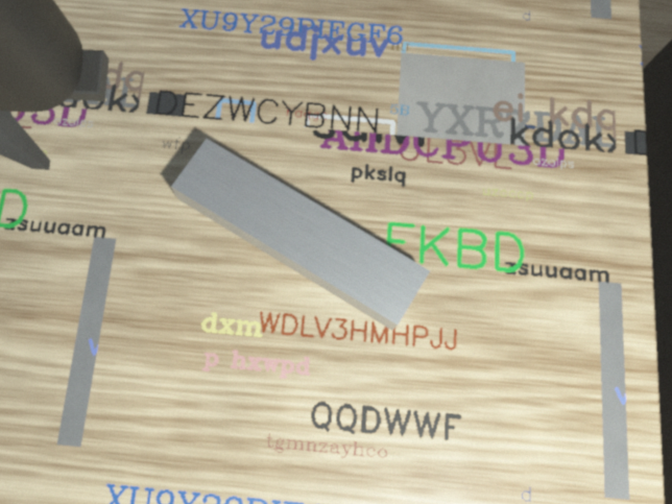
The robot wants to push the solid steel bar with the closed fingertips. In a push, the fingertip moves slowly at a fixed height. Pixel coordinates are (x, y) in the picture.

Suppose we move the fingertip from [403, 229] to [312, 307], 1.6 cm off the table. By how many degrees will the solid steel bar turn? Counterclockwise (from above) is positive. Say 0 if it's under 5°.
-35
